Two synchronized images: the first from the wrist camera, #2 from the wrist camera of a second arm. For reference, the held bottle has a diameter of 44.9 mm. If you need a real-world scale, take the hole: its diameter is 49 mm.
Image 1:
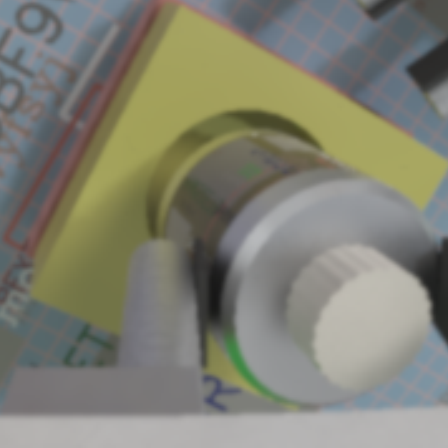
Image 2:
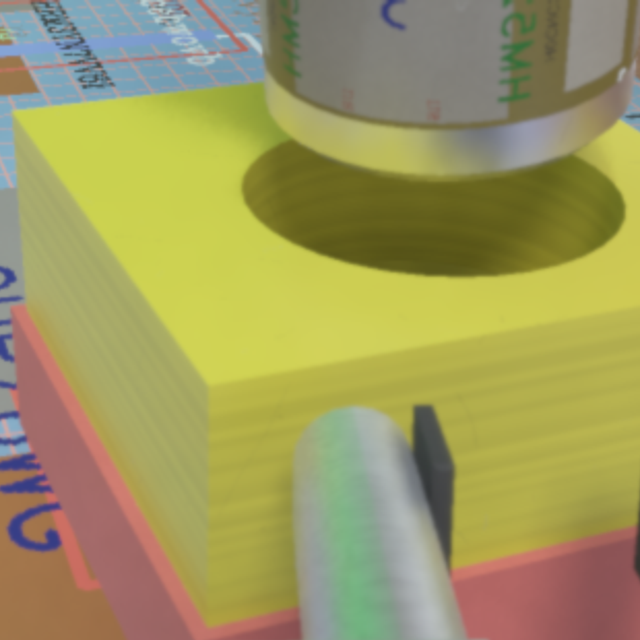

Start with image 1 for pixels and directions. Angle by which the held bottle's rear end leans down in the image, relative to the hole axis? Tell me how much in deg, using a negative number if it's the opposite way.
0

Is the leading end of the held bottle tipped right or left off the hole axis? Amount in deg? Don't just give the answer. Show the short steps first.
Leading end at (248, 221)
50 mm back along its center line: (342, 303)
If it were straight, that would be at (305, 308)
The difference has a component of 38.3 px right
At about 5.35 px/mm, that's 38.3 / 5.35 = 7.2 mm
Its rear end leans asin(7.2 / 50) = 8° that way, so its leading end points left
Final answer: Left, 8°
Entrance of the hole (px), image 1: (244, 206)
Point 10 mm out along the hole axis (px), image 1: (252, 218)
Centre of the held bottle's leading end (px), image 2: (446, 98)
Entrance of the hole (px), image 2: (432, 191)
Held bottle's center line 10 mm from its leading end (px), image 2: (447, 21)
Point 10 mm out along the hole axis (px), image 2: (439, 115)
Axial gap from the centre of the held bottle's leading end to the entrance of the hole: 11.8 mm
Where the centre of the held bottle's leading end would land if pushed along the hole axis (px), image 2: (437, 187)
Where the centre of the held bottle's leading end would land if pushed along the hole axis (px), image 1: (238, 207)

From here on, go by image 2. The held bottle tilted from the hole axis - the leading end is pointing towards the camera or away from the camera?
Away

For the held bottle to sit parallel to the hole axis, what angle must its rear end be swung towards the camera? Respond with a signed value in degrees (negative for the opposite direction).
-7
